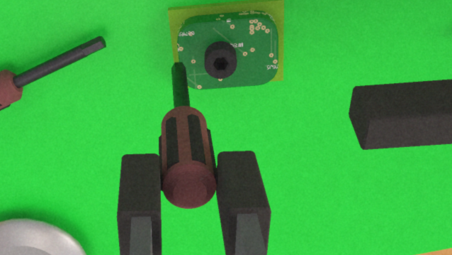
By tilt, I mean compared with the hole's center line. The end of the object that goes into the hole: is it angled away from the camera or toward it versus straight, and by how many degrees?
Away from the camera, 5°

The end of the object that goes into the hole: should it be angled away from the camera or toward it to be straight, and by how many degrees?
Toward the camera, 5°

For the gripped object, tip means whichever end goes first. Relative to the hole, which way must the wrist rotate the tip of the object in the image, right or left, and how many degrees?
Right, 4 degrees

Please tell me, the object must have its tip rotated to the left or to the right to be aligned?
To the right.

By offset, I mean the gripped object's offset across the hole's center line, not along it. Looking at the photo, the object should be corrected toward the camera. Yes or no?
No

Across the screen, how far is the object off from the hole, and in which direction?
17.7 mm to the left
